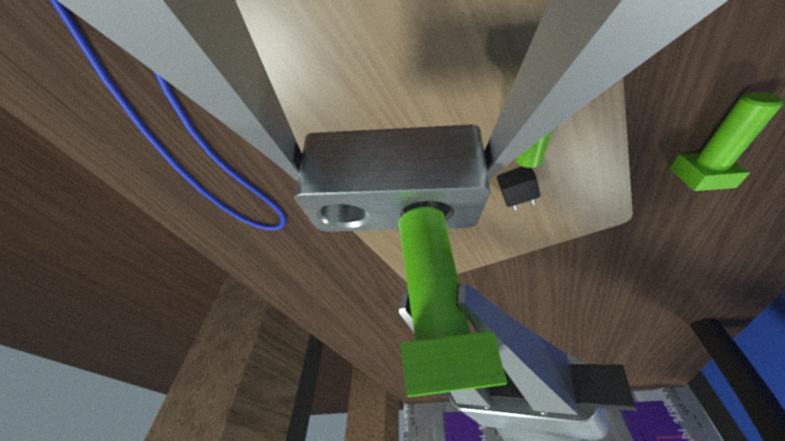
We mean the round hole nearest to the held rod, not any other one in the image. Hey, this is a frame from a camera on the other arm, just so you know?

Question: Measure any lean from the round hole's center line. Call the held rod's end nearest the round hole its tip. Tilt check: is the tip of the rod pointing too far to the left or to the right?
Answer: left
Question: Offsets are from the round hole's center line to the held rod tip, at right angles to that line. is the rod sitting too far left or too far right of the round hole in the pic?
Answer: too far left
